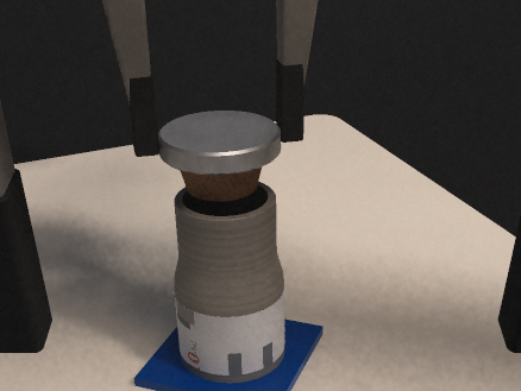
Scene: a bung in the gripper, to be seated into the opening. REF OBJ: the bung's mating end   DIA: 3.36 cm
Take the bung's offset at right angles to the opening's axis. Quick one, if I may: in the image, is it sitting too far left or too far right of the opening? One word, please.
left
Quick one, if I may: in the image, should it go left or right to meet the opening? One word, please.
right
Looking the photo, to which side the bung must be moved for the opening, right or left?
Right
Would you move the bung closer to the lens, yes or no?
Yes
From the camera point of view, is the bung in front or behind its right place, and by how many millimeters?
Behind, 4 mm
